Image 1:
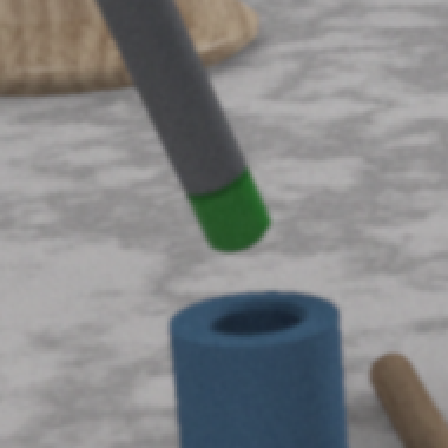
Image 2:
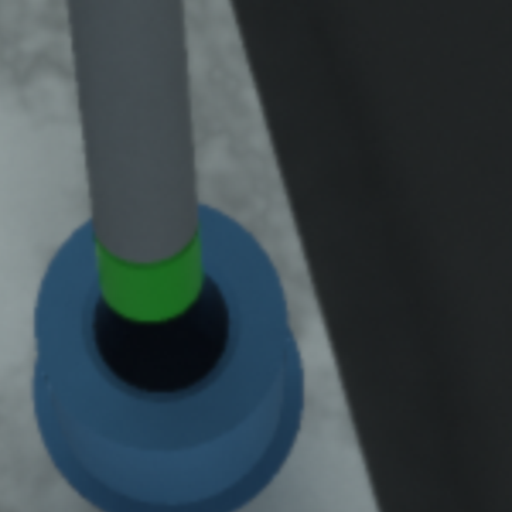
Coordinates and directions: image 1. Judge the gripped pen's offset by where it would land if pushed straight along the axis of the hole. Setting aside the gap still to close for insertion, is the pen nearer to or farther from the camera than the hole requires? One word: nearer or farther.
nearer
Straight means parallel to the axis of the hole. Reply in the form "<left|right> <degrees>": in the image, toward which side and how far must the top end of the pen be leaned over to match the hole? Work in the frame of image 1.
right 18
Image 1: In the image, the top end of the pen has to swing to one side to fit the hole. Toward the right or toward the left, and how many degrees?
Toward the right, 18°
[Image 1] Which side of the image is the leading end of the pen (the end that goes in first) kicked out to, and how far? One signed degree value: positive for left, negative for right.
-18°
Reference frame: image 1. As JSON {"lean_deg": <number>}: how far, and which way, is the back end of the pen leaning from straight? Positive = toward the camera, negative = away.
{"lean_deg": 10}
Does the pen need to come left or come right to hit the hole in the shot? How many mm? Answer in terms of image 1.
Right, 0.6 mm
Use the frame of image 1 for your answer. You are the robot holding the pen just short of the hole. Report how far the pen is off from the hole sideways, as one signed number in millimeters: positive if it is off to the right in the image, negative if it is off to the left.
-0.6 mm
